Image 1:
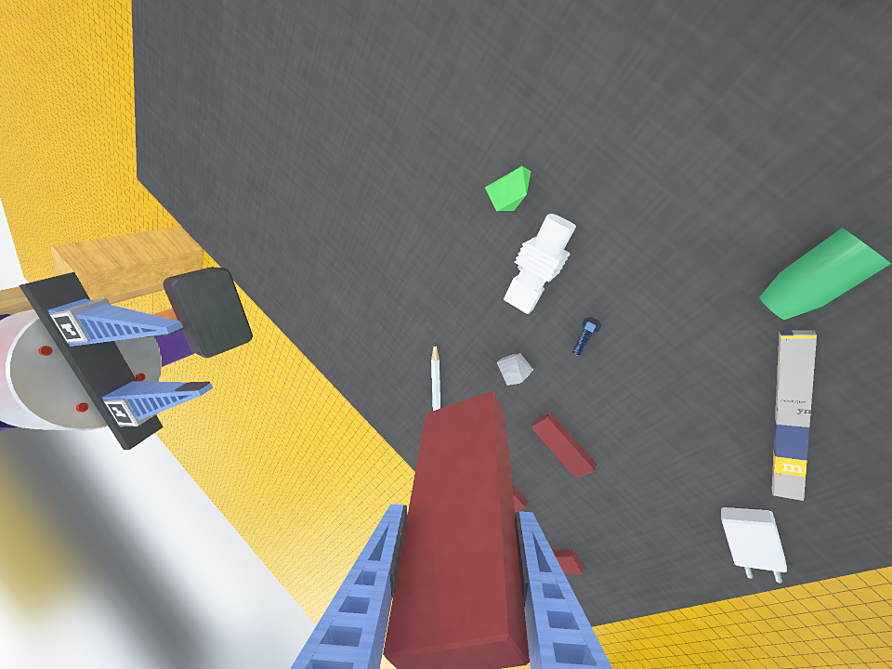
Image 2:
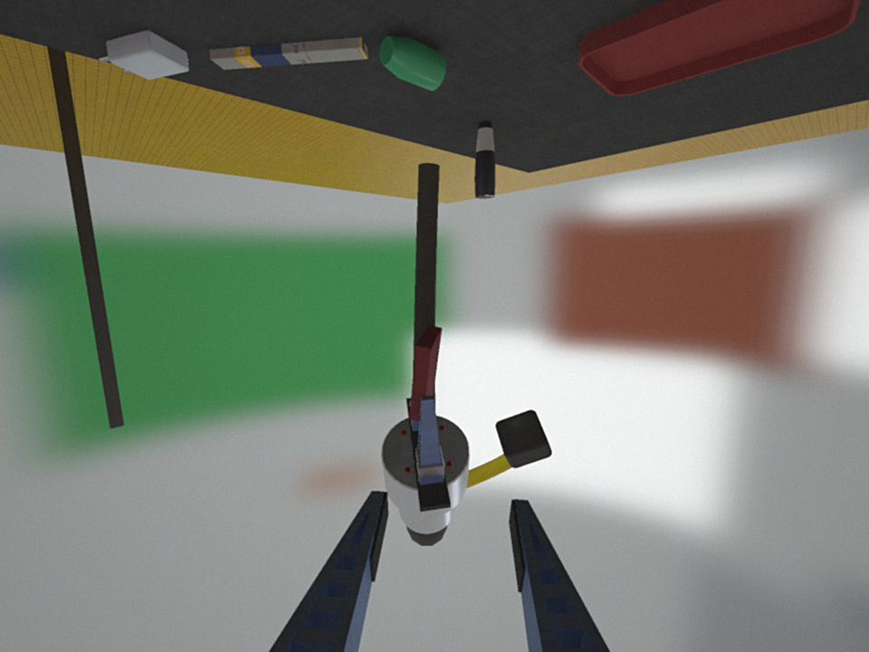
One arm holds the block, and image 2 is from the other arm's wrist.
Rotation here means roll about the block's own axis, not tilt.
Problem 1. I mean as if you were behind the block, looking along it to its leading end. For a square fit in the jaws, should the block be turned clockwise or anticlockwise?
clockwise

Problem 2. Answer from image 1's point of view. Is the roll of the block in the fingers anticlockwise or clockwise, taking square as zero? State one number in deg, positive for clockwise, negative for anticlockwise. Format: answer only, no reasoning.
-26

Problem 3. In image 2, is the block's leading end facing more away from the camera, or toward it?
toward
